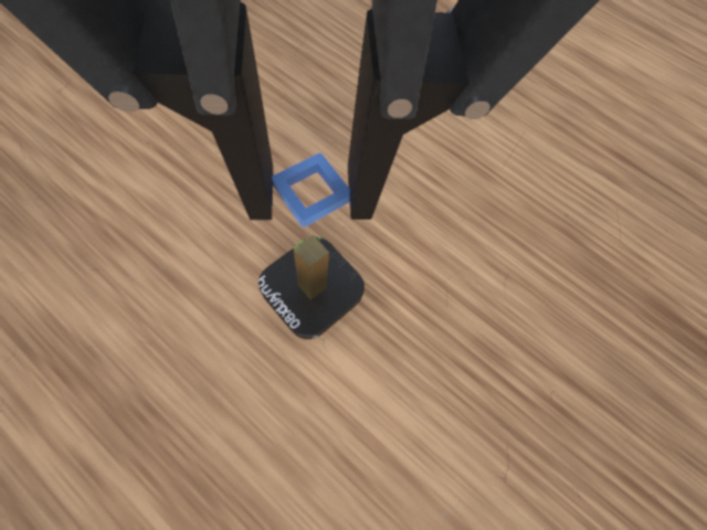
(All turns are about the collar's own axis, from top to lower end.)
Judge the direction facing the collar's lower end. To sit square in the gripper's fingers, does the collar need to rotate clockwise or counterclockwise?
Counterclockwise
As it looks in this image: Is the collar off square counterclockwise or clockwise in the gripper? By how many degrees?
Counterclockwise, 32 deg
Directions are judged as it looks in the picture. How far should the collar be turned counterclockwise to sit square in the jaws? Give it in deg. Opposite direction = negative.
-32
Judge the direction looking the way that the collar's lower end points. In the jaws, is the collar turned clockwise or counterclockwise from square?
Counterclockwise
